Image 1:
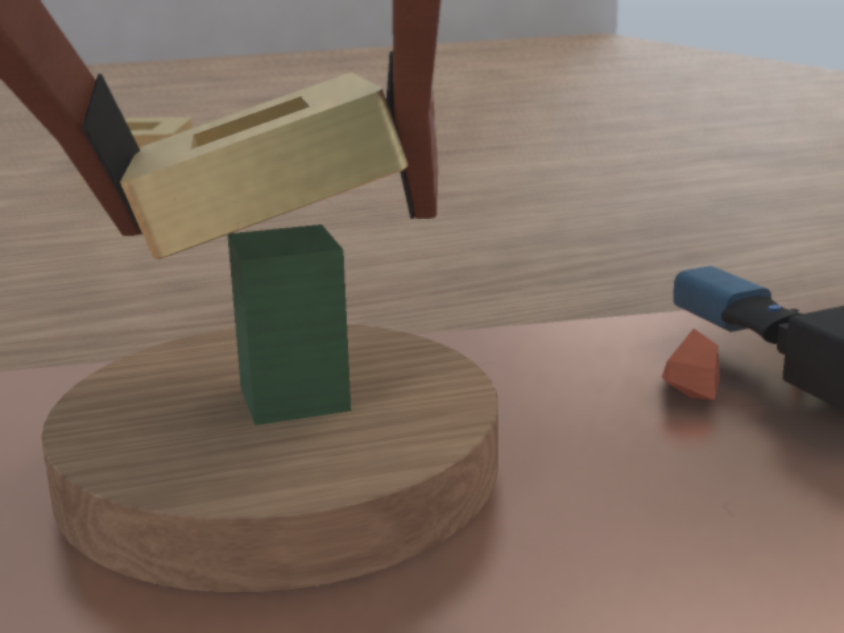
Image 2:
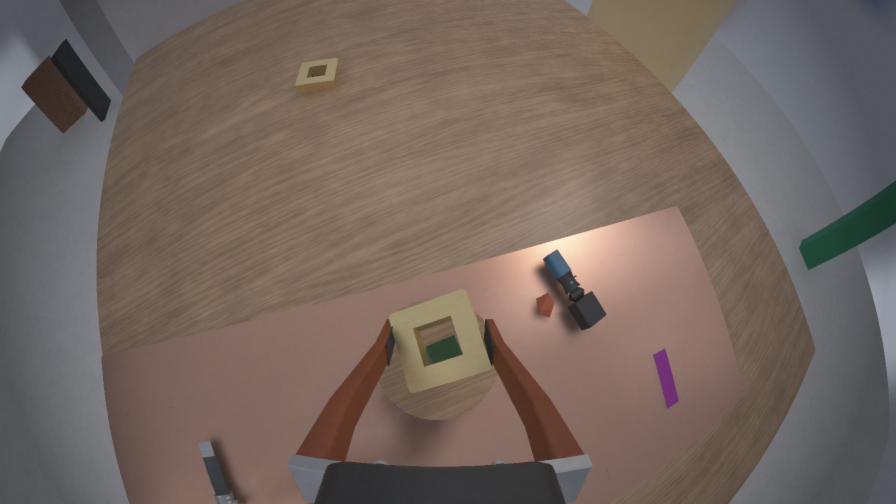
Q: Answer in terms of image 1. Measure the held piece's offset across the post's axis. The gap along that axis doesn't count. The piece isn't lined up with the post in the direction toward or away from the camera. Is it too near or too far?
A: Too far
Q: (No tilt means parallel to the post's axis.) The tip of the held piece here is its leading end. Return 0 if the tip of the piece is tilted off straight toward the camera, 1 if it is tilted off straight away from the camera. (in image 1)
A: 0
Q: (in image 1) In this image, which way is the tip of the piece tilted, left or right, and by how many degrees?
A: Right, 17 degrees
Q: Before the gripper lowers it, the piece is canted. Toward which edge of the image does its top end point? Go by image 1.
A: Left
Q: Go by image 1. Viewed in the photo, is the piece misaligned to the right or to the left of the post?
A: Left
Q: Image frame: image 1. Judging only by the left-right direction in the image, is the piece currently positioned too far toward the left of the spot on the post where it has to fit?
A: Yes
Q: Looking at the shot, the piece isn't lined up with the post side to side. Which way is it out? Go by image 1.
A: Left
